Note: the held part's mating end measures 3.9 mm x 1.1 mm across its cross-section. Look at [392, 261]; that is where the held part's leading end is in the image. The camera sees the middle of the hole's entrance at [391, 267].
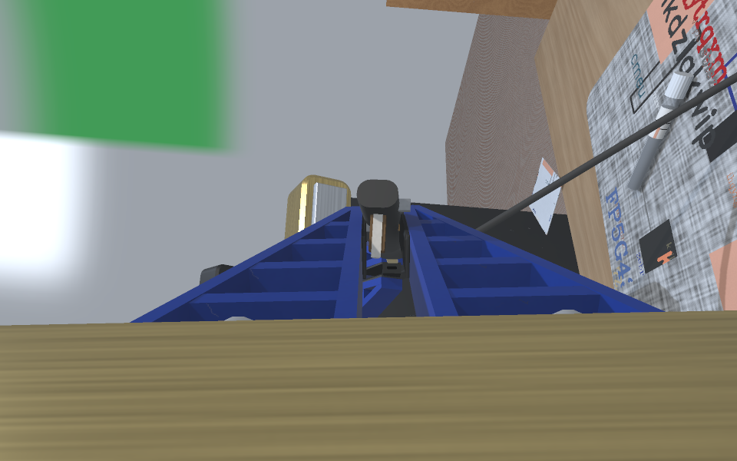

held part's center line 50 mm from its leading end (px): [382, 214]
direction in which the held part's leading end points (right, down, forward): [0.10, 0.30, 0.95]

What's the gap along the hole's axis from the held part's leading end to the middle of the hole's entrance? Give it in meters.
Unclear when looking along the axis: roughly 0.0210 to 0.0410 m. A look from the side would settle it.
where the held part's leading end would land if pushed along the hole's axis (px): [390, 275]
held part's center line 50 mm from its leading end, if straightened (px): [400, 216]

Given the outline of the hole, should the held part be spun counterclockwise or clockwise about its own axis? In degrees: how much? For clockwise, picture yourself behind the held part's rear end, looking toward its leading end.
counterclockwise, 2°

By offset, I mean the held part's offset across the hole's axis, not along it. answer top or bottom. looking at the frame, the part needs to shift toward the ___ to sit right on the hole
top
